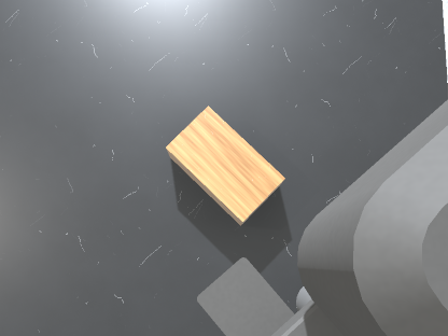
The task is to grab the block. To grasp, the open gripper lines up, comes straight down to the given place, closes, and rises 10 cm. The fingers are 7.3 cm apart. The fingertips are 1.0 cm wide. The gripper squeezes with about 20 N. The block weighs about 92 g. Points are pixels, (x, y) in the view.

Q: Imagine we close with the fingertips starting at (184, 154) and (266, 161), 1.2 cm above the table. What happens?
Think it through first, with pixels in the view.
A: Way in: a finger hits the block at (179, 153).
Answer: A finger hits the block on the way in.
